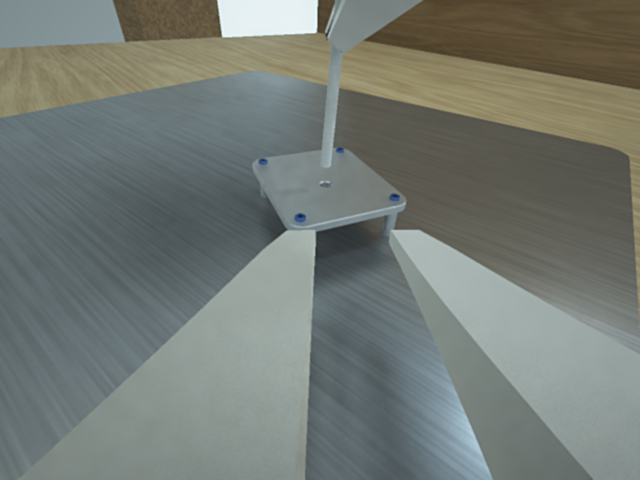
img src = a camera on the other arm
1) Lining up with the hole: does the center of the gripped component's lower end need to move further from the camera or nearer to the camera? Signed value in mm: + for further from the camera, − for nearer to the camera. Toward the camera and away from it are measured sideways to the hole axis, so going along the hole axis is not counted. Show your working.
Leading end at [325, 166], hole at [325, 184]
Gap along the axis ≈ 10.2 mm
Pushed straight in, it lands at [324, 187]
Its miss has a component of 3.7 px nearer to the camera
Scale that way ≈ 1.12 px/mm
Offset = 3.7 / 1.12 = 3.3 mm
Answer: +3.3
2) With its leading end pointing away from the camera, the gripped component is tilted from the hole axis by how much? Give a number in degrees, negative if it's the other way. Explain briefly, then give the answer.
If it were straight, the gripped component would be seen about 65° from end-on
It's seen about 68° from end-on
Its upper end leans 68 - 65 = 3° further from the camera, so its leading end points nearer to the camera
Answer: -3
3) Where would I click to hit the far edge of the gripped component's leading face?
[325, 164]
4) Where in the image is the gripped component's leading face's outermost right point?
[330, 166]
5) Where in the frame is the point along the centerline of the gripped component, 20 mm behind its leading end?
[330, 115]
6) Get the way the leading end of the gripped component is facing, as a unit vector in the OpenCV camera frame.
[-0.08, 0.81, 0.57]
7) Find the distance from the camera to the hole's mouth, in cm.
14.1 cm
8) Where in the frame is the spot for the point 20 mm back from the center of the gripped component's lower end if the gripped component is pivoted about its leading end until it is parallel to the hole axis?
[327, 116]
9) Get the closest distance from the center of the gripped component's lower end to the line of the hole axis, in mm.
3.4
